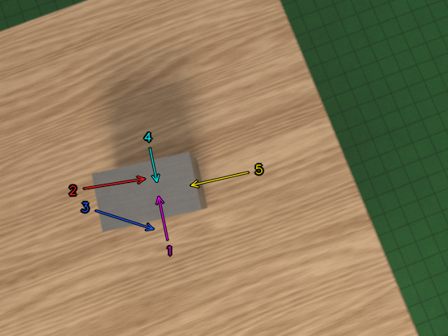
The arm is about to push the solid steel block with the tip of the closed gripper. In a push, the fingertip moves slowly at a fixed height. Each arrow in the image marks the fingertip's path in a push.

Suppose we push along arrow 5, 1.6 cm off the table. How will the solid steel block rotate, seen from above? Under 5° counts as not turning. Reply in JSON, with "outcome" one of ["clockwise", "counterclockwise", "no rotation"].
{"outcome": "no rotation"}
